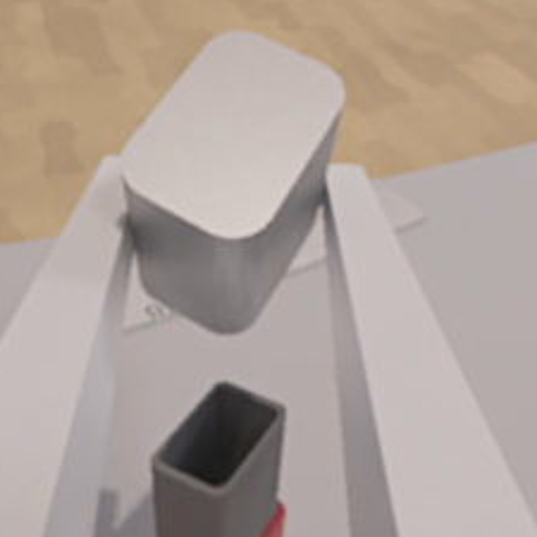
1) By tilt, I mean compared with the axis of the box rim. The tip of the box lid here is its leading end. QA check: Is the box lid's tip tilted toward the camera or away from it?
The tip is tilted 26° away from the camera.

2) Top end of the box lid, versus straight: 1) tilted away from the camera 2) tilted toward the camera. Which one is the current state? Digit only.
2

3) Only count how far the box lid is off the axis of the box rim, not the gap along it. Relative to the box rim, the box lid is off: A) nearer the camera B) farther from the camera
B

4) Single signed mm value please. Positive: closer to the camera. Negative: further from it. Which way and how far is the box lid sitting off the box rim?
-14

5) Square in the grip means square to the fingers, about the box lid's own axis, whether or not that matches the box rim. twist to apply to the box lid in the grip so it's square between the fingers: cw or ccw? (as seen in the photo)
ccw

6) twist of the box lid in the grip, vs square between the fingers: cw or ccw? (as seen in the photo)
cw
